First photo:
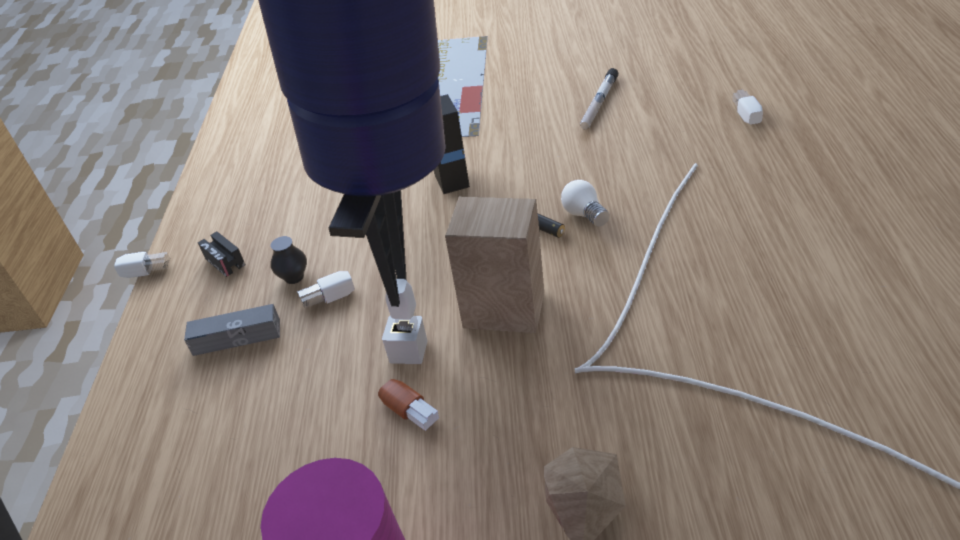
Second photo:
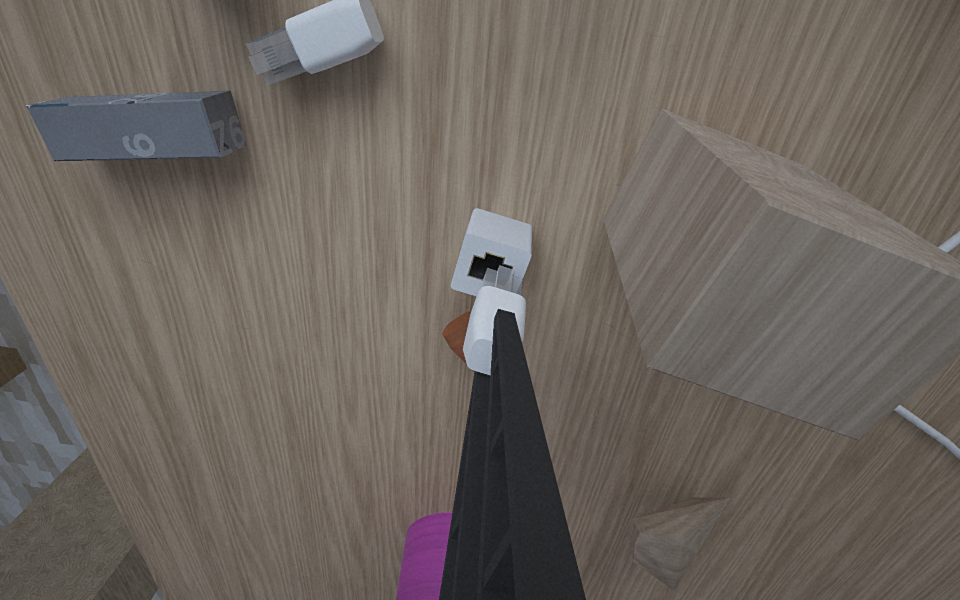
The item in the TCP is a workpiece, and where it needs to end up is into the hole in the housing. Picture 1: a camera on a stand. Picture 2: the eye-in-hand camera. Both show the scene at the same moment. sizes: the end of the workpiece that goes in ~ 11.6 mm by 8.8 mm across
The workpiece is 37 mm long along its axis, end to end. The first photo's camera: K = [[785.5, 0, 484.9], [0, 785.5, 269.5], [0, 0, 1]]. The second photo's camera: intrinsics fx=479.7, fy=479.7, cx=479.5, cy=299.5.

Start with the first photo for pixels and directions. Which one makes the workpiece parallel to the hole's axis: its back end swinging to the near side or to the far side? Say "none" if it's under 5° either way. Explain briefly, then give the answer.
Tip at (408, 326)
20 mm back along its center line: (402, 305)
If it were straight, that would be at (402, 303)
The difference has a component of 1.2 px to the near side
At about 1.14 px/mm, that's 1.2 / 1.14 = 1.1 mm
Its back end leans asin(1.1 / 20) = 3° that way, so its tip points to the far side
=> none

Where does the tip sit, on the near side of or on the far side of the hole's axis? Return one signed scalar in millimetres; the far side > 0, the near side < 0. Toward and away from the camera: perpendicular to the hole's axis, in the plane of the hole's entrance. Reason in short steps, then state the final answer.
The first photo: tip at (408, 326), hole at (402, 327)
The second photo: tip at (501, 281), hole at (489, 271)
Let g be the gap along the axis, d the offset away from the first photo's camera, and s the offset to the right in the first photo
s ≈ 3.8 mm
In the first photo it looks -0.1 mm out along the axis: 0.71 g + 0.71 d = -0.1
In the second photo it looks 2.4 mm out along the axis: 0.48 g - 0.84 d - 0.24 s = 2.4
Solving: g = 2.4 mm, d = -2.6 mm
=> -2.6

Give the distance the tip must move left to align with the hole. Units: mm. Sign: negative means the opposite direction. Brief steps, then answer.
Tip at (408, 326), hole at (402, 327)
Gap along the axis ≈ 2.4 mm
Pushed straight in, it lands at (408, 329)
Its miss has a component of 6.1 px right
Scale that way ≈ 1.62 px/mm
Offset = 6.1 / 1.62 = 3.8 mm
=> 3.8
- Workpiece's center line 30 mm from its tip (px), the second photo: (493, 341)
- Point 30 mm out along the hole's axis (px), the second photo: (480, 324)
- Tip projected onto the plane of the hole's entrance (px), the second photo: (502, 277)

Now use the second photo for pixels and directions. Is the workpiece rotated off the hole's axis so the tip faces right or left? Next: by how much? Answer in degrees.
0°
